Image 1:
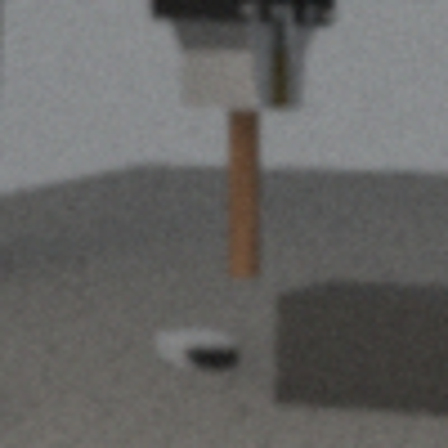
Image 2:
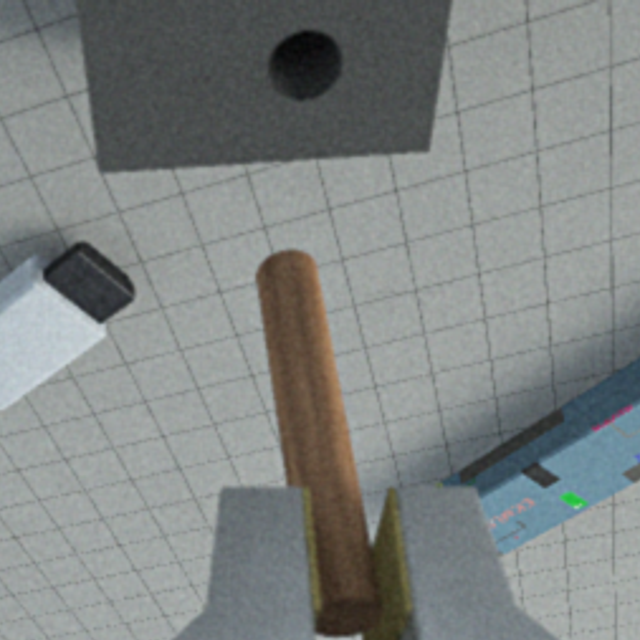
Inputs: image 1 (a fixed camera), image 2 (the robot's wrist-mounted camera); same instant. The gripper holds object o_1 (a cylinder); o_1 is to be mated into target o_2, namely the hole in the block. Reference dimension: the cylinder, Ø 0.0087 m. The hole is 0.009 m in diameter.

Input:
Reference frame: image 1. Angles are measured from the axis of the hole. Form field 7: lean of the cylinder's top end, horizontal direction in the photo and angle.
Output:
Left, 2°
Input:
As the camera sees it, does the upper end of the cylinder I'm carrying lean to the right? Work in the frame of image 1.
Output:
No
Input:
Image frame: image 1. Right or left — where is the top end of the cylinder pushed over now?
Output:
It is pushed over to the left.
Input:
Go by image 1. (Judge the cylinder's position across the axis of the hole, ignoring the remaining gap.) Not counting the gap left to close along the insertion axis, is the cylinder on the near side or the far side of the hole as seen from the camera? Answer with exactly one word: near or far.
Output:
far
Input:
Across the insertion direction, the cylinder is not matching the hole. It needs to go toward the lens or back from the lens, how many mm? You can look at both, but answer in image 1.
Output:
Toward the lens, 12.4 mm.
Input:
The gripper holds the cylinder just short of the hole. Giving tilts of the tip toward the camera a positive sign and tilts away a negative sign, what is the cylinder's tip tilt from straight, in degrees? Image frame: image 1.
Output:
-3°
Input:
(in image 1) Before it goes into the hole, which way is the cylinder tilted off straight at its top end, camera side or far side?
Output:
Camera side
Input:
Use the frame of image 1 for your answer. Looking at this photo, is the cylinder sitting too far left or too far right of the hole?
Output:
It's sitting too far left.
